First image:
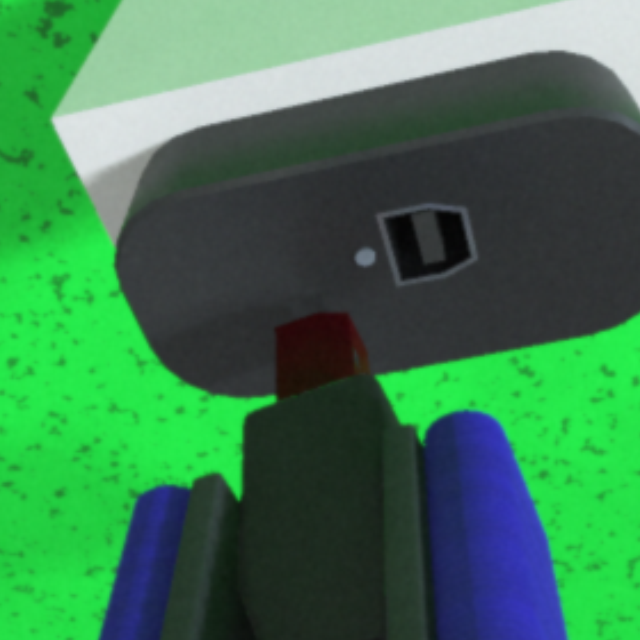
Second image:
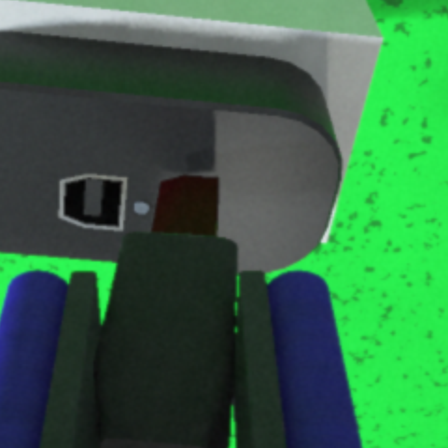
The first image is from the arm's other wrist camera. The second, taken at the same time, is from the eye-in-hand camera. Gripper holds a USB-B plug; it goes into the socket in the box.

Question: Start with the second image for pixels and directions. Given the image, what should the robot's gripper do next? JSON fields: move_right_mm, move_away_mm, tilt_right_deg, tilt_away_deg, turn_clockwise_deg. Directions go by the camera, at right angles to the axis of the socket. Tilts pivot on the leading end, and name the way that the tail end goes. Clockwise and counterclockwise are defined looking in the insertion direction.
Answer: {"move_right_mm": -12.5, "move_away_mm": 6.1, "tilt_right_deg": 5, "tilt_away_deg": 0, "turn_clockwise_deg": 6}
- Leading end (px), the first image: (323, 341)
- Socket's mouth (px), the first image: (429, 242)
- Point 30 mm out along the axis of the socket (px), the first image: (463, 502)
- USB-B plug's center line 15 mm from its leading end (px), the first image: (333, 462)
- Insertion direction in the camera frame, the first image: [-0.02, -0.51, 0.86]
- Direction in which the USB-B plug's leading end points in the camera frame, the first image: [-0.10, -0.49, 0.87]
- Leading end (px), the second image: (189, 198)
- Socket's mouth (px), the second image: (92, 201)
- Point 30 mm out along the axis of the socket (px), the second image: (52, 418)
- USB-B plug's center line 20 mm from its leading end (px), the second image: (172, 335)
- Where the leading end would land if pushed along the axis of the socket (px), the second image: (190, 175)
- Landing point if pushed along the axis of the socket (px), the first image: (324, 311)

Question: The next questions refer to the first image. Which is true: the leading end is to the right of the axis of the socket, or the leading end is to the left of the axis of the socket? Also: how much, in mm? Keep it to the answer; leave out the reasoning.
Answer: 11 mm left

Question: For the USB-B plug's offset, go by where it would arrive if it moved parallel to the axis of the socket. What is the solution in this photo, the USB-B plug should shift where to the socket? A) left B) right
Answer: B
